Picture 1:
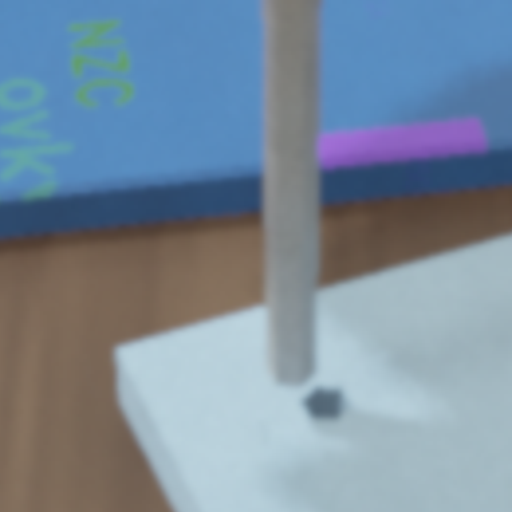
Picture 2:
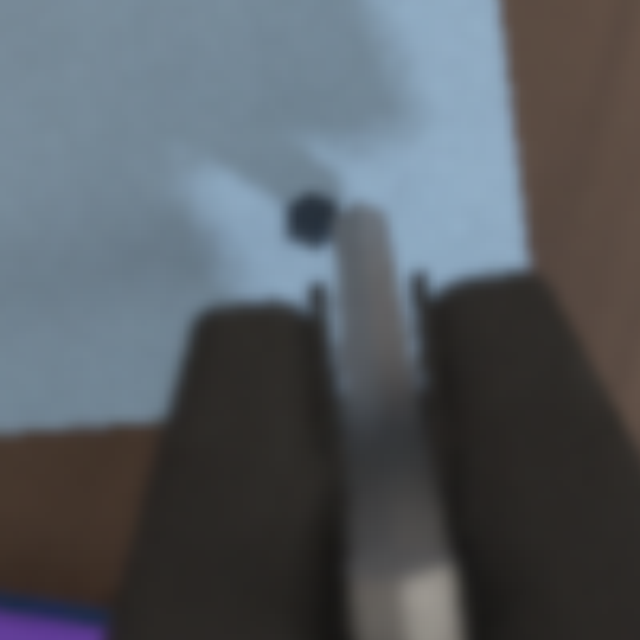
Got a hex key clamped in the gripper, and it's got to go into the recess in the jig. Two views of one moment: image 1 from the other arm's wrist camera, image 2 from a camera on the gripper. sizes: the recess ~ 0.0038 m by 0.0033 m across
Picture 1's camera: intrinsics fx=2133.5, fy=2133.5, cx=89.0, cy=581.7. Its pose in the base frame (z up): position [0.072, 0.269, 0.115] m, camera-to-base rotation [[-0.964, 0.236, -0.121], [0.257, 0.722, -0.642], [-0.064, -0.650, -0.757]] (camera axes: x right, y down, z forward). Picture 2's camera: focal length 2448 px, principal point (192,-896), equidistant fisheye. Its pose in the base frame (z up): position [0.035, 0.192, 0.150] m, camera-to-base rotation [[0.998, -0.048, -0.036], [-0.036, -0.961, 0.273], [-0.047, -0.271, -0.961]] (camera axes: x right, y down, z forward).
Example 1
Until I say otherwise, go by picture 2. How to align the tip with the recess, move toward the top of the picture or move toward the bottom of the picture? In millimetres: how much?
0.2 mm down
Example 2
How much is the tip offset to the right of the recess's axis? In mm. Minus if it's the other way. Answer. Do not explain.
2.7
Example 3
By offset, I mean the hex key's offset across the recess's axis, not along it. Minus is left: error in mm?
2.7 mm
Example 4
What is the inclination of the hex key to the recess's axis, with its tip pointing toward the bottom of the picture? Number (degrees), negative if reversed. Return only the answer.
-1
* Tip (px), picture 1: (291,373)
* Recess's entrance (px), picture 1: (326,403)
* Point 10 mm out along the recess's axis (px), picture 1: (329,299)
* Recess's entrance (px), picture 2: (312,221)
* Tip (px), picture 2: (361,229)
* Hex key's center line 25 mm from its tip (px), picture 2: (372,330)
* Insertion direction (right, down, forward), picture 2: [0.05, 0.27, 0.96]
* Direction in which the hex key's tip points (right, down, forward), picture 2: [0.05, 0.26, 0.96]
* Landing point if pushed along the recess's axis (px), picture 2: (359,217)
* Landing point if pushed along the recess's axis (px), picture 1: (290,412)
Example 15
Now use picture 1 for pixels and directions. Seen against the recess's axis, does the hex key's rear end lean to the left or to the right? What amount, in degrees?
0 deg
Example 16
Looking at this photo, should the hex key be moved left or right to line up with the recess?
It should be moved right.
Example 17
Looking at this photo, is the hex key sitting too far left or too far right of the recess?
It's sitting too far left.
